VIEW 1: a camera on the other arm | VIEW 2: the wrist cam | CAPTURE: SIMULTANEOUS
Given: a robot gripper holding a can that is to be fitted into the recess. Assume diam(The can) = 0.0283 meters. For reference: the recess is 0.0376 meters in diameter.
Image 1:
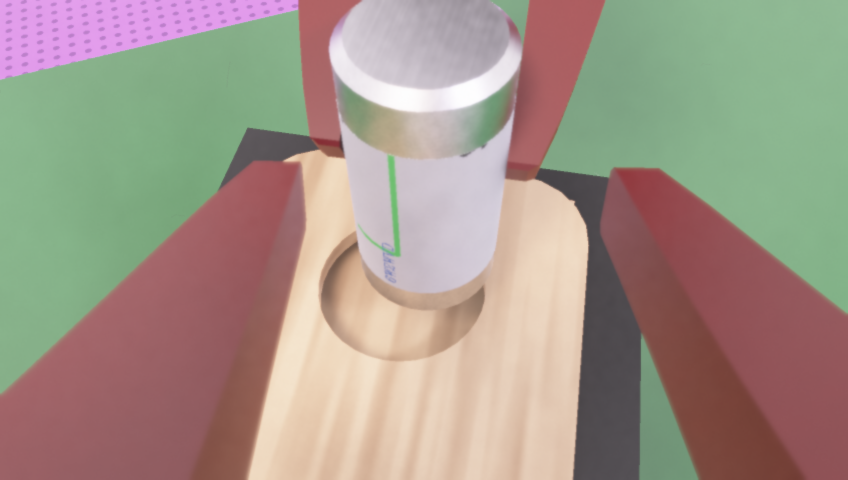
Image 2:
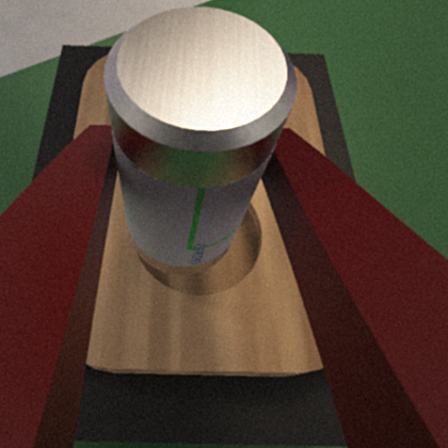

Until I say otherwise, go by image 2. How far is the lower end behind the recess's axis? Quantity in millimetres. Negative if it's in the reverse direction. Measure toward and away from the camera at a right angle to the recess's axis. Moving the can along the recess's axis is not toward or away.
-3.3
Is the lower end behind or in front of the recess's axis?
in front
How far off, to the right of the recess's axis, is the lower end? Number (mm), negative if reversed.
-4.8
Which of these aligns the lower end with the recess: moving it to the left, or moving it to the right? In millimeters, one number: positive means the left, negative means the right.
-4.8
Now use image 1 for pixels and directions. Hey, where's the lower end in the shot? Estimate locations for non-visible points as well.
(427, 257)
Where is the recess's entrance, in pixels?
(402, 284)
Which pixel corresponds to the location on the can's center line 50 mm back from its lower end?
(425, 78)
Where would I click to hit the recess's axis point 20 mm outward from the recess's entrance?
(398, 232)
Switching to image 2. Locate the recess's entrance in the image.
(197, 229)
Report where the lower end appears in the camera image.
(180, 224)
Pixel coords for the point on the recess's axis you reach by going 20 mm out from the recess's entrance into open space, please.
(204, 198)
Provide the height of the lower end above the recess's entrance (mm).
8.8 mm
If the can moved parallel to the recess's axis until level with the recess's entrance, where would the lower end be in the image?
(179, 237)
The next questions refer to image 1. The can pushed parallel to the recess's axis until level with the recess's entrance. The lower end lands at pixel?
(427, 278)
